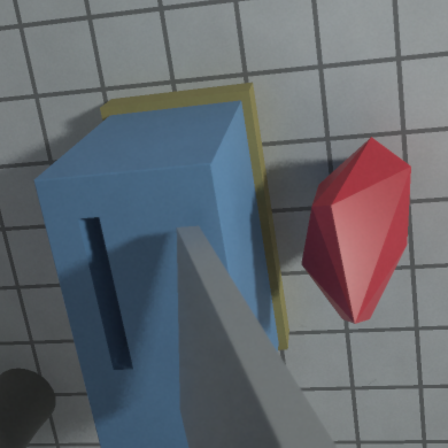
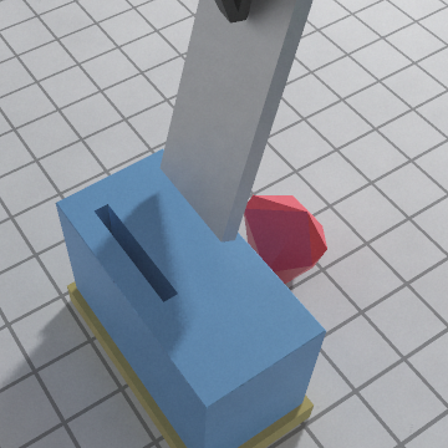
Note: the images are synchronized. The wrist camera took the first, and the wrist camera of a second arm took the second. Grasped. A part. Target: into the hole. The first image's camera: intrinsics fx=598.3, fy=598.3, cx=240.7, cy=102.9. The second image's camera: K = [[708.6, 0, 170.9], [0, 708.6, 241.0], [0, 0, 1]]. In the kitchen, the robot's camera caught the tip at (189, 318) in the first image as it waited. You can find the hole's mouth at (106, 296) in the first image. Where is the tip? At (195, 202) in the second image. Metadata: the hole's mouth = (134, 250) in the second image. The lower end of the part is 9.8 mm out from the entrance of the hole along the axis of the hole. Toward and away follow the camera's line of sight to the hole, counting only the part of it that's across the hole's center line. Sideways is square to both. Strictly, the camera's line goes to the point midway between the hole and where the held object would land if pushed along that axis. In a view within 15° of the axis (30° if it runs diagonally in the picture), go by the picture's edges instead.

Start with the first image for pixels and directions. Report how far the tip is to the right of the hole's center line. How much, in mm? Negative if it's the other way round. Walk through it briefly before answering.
Tip at (189, 318), hole at (106, 296)
Gap along the axis ≈ 9.8 mm
Pushed straight in, it lands at (197, 294)
Its miss has a component of 81.3 px to the right
Scale that way ≈ 3.93 px/mm
Offset = 81.3 / 3.93 = 20.7 mm
=> 20.7

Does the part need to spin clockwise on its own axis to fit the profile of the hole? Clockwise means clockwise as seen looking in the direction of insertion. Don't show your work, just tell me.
No

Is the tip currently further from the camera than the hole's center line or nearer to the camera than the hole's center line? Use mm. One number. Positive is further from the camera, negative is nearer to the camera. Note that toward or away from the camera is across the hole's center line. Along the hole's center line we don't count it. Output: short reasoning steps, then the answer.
The first image: tip at (189, 318), hole at (106, 296)
The second image: tip at (195, 202), hole at (134, 250)
Let g be the gap along the axis, d the offset away from the first image's camera, and s the offset to the right in the first image
s ≈ 20.7 mm
In the first image it looks -4.9 mm out along the axis: 0.62 g + 0.78 d - 0.08 s = -4.9
In the second image it looks 13.5 mm out along the axis: 0.57 g - 0.82 d - 0.09 s = 13.5
Solving: g = 9.8 mm, d = -11.9 mm
=> -11.9

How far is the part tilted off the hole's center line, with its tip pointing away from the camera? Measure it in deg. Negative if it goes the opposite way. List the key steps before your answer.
Tip at (189, 318)
30 mm back along its center line: (212, 383)
If it were straight, that would be at (156, 414)
The difference has a component of 42.2 px nearer to the camera
At about 4.36 px/mm, that's 42.2 / 4.36 = 9.7 mm
Its rear end leans asin(9.7 / 30) = 19° that way, so its tip points further from the camera
=> 19

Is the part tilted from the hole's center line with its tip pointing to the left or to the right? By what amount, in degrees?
Left, 14°

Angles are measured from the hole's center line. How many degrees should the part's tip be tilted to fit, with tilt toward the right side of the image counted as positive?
14°
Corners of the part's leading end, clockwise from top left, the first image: (176, 227), (198, 225), (201, 406), (179, 409)
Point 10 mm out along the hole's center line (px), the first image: (92, 320)
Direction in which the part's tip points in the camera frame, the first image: [-0.23, -0.06, 0.97]
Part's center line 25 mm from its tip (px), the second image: (213, 136)
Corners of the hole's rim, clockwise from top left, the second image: (93, 211), (107, 203), (178, 293), (163, 302)
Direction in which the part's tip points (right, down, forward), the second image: [-0.21, 0.80, 0.56]
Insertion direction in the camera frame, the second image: [0.02, 0.58, 0.82]
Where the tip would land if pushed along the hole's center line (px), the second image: (195, 220)
